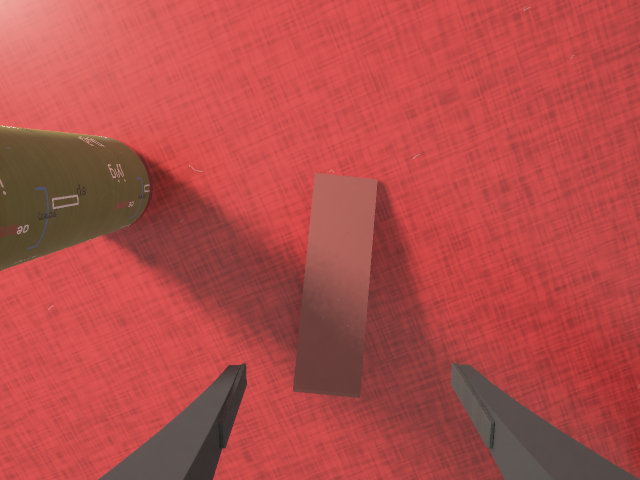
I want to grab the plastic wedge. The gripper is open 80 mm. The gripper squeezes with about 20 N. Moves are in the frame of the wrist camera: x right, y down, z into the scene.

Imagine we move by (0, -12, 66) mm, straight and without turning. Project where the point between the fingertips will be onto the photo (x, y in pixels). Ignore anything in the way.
(341, 313)

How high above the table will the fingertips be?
23 mm

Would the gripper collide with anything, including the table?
No.

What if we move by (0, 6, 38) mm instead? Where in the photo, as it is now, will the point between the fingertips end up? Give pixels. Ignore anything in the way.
(343, 362)

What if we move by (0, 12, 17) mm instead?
(346, 389)

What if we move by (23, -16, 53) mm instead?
(387, 310)

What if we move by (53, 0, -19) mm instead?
(505, 390)

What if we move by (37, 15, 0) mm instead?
(443, 411)

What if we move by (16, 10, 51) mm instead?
(374, 362)

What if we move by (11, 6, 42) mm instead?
(364, 358)

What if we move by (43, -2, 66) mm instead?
(420, 332)
